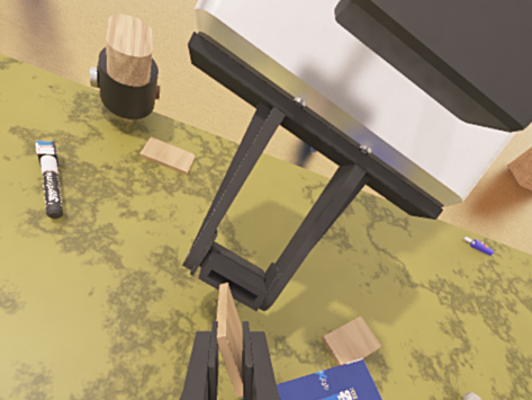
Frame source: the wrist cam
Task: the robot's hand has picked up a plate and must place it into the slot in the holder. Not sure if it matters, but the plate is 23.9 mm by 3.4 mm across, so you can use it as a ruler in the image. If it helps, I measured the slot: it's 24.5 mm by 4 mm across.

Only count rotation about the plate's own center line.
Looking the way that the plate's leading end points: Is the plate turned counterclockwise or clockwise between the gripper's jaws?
Counterclockwise
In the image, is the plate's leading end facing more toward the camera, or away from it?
Away
